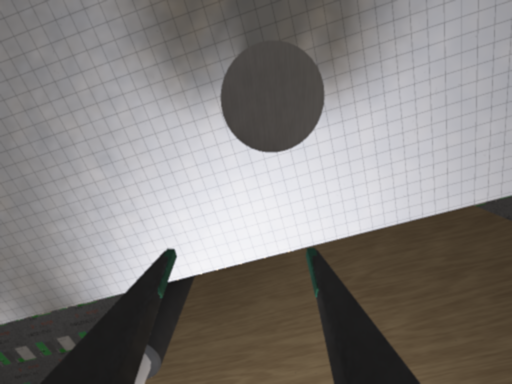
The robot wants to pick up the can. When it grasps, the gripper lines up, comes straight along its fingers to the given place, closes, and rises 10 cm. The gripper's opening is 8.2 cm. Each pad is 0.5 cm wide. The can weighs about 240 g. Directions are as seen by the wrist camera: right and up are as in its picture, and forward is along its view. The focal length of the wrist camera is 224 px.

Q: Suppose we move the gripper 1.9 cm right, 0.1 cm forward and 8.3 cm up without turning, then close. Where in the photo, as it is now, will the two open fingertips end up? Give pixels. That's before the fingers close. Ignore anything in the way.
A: (206, 122) and (335, 121)

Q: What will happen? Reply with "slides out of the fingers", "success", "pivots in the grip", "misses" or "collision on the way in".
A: success

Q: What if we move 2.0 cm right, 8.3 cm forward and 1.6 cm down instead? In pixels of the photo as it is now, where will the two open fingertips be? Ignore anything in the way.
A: (225, 245) and (307, 245)

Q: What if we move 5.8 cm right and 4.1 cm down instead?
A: (268, 317) and (397, 316)

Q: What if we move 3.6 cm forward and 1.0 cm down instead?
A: (192, 253) and (295, 252)

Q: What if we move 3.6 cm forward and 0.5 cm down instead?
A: (192, 245) and (295, 245)

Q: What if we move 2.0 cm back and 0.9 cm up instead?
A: (162, 246) and (314, 245)

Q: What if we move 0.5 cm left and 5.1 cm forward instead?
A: (191, 236) and (286, 235)

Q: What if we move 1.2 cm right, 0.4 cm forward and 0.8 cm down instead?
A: (197, 263) and (323, 262)

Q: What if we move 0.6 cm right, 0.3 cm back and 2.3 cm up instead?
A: (185, 216) and (317, 215)
